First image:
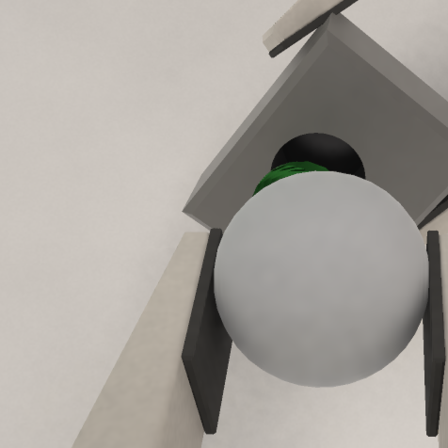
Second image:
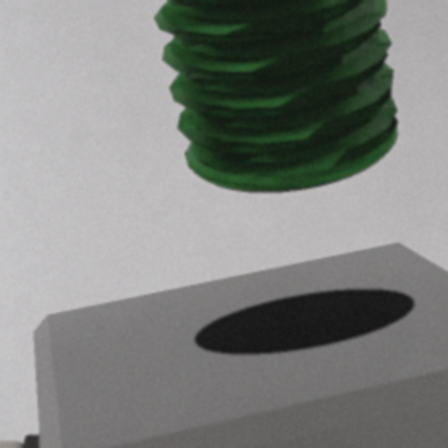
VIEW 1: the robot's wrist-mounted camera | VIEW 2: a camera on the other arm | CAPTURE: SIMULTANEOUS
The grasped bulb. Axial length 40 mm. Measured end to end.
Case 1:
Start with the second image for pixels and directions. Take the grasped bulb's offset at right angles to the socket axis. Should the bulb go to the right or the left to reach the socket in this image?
The left
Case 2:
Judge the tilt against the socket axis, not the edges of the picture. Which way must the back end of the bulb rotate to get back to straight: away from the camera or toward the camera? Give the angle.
Away from the camera, 16°
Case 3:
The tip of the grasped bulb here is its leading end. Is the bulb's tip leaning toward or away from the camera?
It's leaning away from the camera.
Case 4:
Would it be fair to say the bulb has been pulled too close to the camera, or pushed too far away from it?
pushed
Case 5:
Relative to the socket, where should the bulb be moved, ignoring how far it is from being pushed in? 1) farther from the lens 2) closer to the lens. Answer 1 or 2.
2
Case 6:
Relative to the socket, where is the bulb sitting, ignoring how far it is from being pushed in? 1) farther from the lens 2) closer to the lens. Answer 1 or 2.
1
